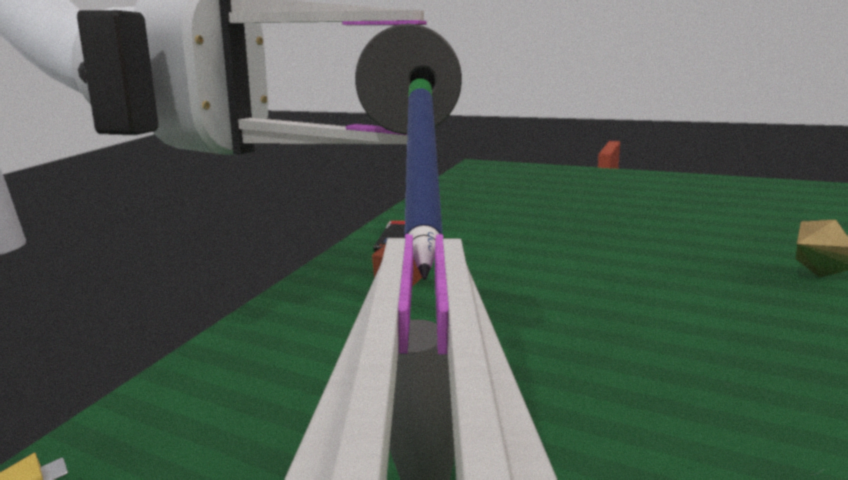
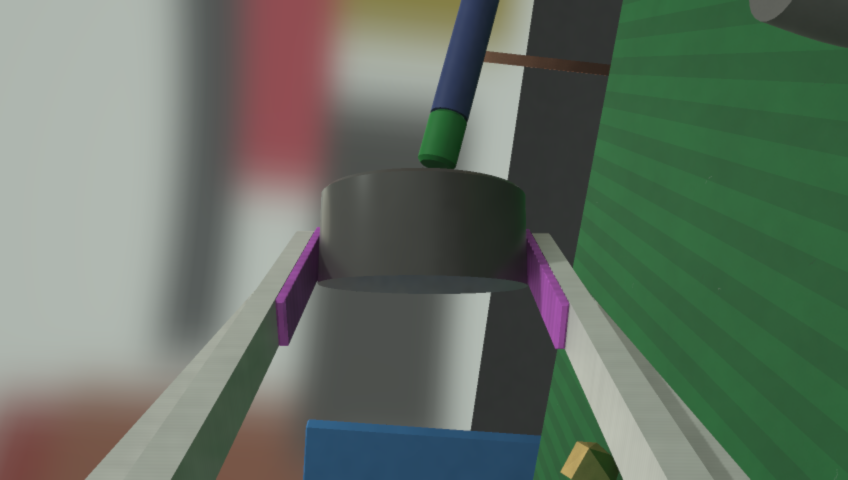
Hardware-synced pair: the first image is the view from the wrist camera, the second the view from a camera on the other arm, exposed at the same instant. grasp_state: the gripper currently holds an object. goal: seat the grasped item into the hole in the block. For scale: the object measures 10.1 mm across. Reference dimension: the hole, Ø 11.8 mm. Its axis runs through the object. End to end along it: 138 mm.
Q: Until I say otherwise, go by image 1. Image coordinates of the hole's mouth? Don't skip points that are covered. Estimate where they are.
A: (422, 81)
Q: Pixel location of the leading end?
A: (420, 89)
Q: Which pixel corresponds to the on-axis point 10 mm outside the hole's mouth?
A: (422, 82)
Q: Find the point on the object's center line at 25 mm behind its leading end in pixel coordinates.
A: (420, 109)
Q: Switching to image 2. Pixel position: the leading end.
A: (435, 165)
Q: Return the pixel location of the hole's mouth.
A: (423, 202)
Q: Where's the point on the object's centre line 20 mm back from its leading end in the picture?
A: (454, 94)
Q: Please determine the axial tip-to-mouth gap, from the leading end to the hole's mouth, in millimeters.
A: 9.3
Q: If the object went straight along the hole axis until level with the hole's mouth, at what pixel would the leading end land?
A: (435, 201)
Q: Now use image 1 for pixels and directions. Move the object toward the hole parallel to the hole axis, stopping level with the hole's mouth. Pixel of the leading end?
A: (420, 88)
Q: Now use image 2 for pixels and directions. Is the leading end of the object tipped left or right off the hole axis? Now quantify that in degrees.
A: 14° left
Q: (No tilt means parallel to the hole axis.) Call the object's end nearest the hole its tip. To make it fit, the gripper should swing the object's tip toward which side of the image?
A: Right
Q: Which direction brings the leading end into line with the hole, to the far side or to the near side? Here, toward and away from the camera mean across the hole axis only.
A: Far side
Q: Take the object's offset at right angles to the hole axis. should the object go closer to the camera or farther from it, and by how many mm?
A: farther from the camera, 0.9 mm
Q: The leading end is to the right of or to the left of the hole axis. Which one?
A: Right
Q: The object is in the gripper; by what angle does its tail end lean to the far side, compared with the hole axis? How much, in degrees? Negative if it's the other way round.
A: 1
